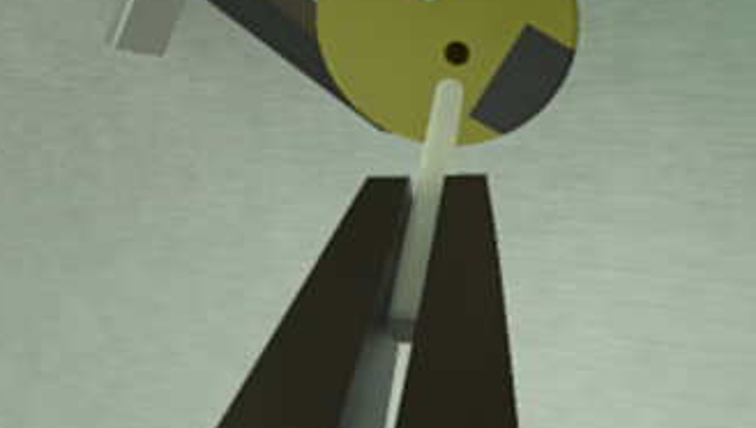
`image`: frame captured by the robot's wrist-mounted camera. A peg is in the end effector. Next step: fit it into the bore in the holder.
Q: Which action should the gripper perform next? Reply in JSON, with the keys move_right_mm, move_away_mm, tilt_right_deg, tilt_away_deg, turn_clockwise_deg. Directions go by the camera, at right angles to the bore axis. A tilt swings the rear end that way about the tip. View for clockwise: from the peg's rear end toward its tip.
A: {"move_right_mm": 0.1, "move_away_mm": 0.0, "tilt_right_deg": 0, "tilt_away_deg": 0, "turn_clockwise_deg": 0}
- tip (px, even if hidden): [450, 89]
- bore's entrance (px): [457, 53]
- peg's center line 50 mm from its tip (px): [423, 239]
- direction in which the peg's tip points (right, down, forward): [0.00, -0.42, 0.91]
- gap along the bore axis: 18.3 mm
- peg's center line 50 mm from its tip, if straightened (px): [422, 239]
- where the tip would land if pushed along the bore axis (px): [456, 53]
